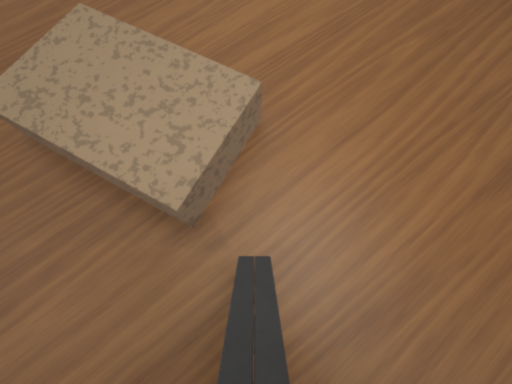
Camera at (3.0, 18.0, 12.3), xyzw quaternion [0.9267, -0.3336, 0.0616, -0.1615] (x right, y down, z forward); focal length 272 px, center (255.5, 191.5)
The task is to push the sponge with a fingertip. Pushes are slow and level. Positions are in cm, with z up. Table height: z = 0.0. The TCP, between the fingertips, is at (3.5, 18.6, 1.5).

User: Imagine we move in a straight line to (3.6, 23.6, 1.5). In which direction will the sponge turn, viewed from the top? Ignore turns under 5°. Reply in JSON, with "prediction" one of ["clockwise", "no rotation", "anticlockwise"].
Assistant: {"prediction": "no rotation"}

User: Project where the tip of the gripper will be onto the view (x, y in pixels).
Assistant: (181, 172)

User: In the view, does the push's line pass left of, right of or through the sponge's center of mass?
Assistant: Through it

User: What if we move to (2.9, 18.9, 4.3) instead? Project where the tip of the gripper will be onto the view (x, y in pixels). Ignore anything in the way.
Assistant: (229, 266)
